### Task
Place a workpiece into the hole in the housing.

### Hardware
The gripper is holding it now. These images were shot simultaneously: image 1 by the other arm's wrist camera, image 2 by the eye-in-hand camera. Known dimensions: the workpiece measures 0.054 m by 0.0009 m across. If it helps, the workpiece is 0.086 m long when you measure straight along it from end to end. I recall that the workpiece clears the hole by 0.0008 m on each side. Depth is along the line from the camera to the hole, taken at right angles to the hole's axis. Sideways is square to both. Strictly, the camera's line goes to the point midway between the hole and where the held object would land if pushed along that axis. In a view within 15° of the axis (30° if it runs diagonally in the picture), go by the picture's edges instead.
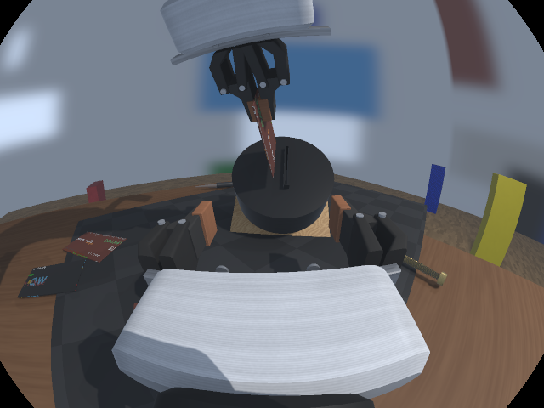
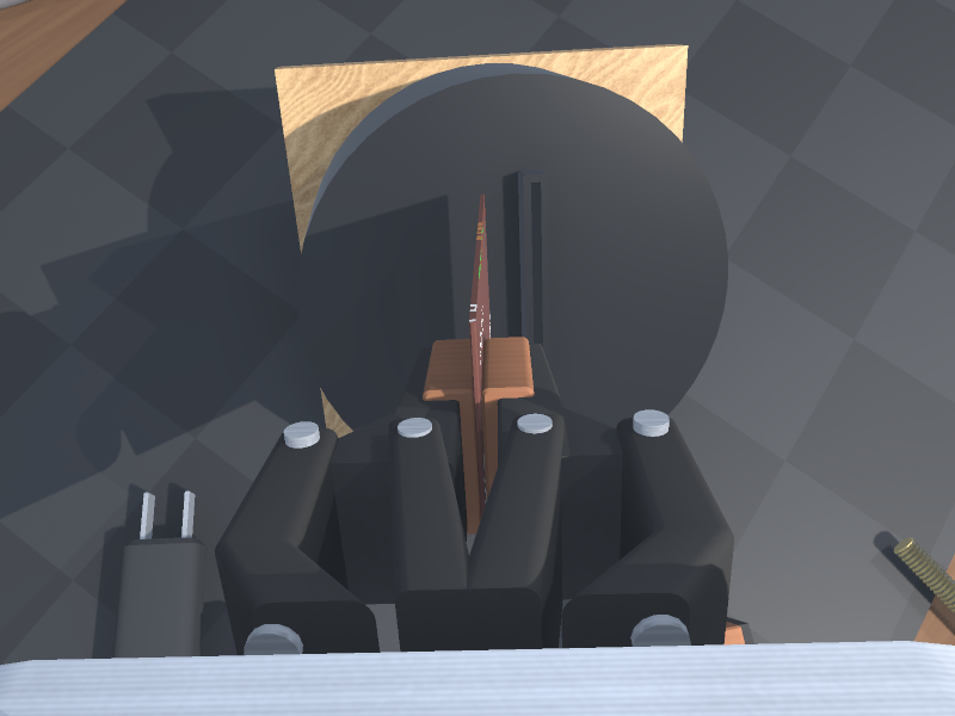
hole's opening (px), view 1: [287, 163]
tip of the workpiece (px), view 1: [274, 159]
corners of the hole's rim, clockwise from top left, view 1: [286, 146], [288, 146], [287, 183], [285, 183]
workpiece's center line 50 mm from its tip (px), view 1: [265, 123]
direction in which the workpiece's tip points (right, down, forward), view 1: [0.18, 0.50, 0.85]
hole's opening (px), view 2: [537, 289]
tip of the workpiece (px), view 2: [487, 301]
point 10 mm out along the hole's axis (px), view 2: [545, 302]
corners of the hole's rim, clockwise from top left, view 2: [530, 182], [540, 182], [543, 385], [534, 386]
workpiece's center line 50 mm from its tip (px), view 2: [484, 387]
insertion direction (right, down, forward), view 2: [-0.13, -0.40, 0.91]
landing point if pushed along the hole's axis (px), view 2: [484, 294]
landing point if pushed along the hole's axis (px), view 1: [274, 162]
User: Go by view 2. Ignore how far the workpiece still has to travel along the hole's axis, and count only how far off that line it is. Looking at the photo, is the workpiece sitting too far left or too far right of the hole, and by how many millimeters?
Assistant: Too far left, 12.7 mm
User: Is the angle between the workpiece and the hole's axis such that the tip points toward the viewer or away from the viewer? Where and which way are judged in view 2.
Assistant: away
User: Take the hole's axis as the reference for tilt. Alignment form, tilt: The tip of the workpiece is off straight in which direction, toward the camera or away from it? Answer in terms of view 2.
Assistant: The tip is off straight by 5° away from the camera.
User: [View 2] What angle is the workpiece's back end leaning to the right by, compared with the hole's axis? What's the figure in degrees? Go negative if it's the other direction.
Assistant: -8
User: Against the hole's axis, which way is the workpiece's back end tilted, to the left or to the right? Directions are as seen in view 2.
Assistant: left
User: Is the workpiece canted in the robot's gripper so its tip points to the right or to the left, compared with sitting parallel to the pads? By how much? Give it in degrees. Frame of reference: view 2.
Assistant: 0 degrees
